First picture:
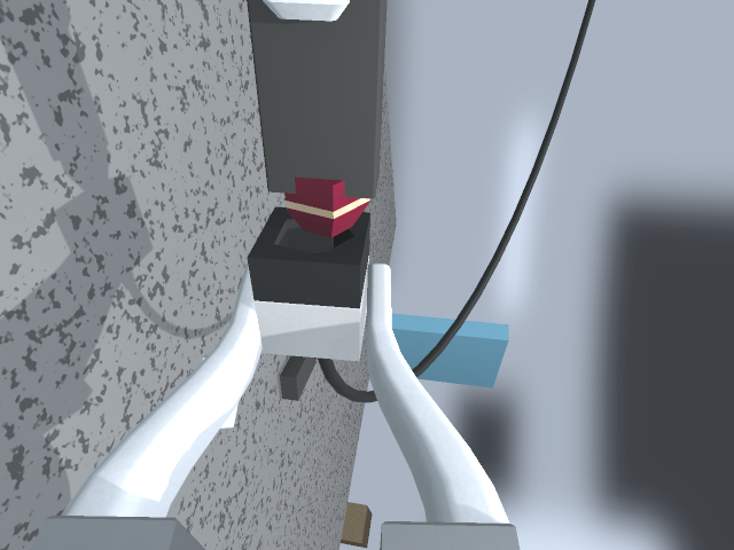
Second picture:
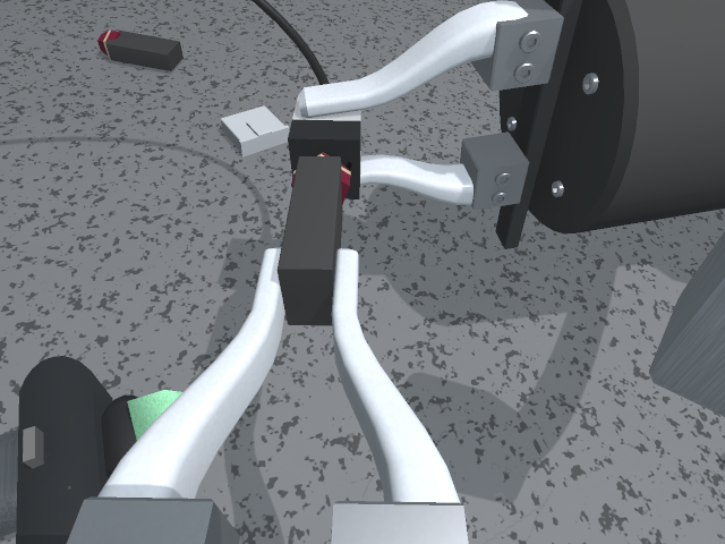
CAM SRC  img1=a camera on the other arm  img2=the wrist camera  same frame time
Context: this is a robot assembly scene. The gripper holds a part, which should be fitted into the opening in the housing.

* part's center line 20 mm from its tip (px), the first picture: (324, 117)
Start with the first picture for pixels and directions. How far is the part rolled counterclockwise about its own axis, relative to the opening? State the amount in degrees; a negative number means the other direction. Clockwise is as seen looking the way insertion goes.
0.2
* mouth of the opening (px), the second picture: (325, 170)
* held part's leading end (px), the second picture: (324, 166)
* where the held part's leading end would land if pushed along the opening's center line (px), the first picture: (327, 233)
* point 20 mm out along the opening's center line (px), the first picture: (307, 128)
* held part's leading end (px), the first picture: (327, 224)
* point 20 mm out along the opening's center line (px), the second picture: (319, 218)
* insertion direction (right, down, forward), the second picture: [0.02, -0.74, 0.67]
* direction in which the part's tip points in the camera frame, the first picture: [-0.03, 0.80, 0.59]
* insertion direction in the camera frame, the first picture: [-0.02, 0.81, 0.59]
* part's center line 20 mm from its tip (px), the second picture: (318, 214)
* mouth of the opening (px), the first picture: (313, 233)
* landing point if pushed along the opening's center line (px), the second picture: (324, 162)
